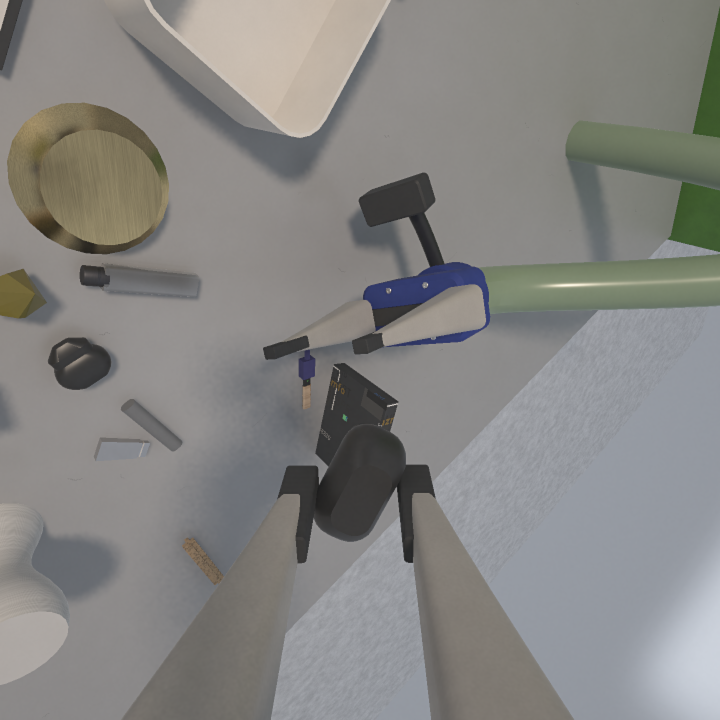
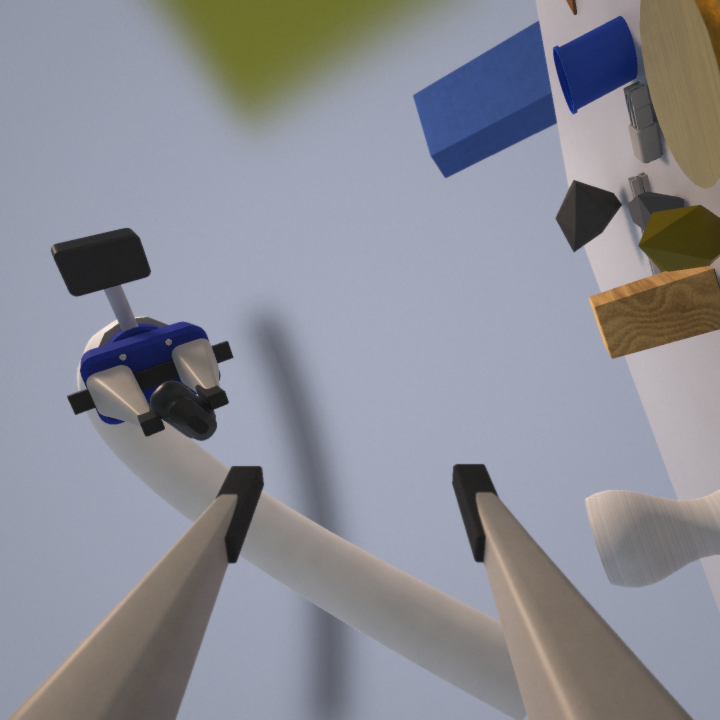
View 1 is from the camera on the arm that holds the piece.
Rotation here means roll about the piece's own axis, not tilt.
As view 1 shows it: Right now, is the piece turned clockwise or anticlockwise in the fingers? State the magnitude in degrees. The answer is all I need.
28° clockwise

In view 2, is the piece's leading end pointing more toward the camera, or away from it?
toward

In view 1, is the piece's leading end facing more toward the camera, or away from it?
away
